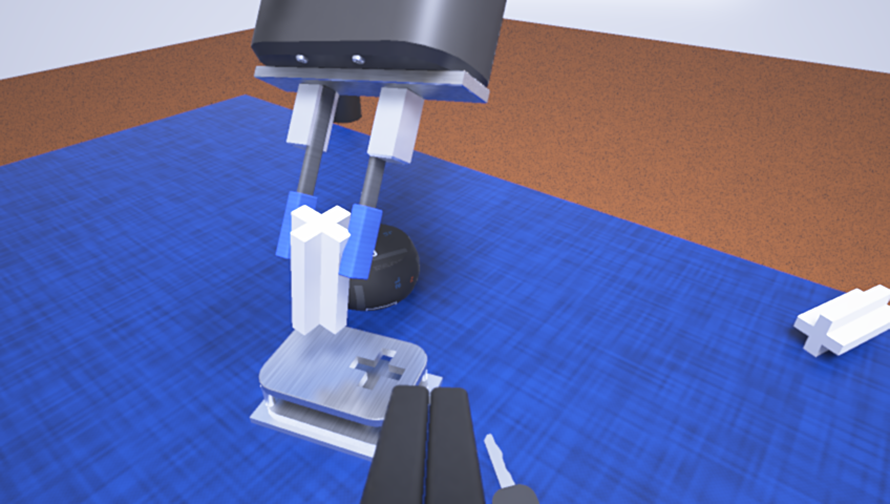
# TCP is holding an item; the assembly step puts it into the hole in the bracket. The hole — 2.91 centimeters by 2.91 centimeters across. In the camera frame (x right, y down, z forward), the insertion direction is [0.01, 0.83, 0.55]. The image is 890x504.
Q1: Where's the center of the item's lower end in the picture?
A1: (319, 315)
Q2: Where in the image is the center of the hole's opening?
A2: (377, 368)
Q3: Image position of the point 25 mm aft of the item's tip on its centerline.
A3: (320, 279)
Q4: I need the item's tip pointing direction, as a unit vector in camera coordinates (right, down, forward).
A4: [-0.17, 0.77, 0.62]
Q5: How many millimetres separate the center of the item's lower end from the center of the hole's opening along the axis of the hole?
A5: 30.8 mm
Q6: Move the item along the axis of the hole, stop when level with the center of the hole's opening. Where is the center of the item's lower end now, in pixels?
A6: (327, 358)
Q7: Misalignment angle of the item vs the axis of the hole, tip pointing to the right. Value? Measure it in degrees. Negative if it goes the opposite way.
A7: -9
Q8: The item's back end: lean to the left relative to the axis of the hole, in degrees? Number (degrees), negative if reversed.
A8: -9
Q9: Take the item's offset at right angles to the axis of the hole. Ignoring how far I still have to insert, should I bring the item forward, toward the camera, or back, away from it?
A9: I should bring it forward.
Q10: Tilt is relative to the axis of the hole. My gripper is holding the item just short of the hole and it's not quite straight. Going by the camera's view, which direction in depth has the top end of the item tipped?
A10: Toward the camera
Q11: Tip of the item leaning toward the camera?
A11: No
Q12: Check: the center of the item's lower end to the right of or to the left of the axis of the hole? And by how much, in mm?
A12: 24.9 mm left
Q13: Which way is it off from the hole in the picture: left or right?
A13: Left
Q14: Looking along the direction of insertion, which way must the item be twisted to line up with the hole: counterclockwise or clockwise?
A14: counterclockwise
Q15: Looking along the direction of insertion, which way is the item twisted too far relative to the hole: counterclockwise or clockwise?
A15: clockwise
